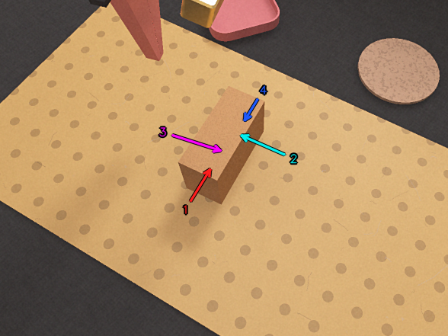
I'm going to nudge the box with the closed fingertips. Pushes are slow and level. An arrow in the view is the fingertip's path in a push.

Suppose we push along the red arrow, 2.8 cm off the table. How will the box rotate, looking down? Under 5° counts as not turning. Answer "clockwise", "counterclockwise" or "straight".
straight
